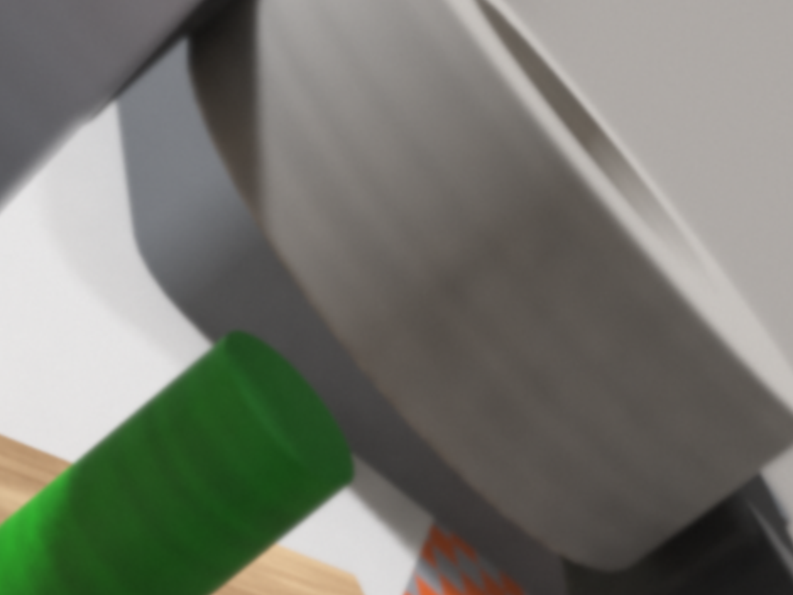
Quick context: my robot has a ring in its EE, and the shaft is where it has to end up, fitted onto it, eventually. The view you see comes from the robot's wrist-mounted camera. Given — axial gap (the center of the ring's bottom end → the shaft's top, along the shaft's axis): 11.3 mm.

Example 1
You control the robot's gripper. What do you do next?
Tilt the ring's rear end 2.4 degrees farther from the camera, pivoting on its leading end. Then slide it straight on.
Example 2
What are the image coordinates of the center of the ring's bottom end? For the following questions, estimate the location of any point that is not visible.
(420, 281)
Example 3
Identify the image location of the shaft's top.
(290, 406)
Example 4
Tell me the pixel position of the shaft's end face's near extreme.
(266, 427)
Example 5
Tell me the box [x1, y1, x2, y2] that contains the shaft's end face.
[224, 330, 354, 486]
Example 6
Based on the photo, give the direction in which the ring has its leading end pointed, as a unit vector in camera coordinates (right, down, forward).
[-0.76, 0.62, 0.18]
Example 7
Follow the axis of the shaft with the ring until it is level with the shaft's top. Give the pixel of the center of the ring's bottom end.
(284, 393)
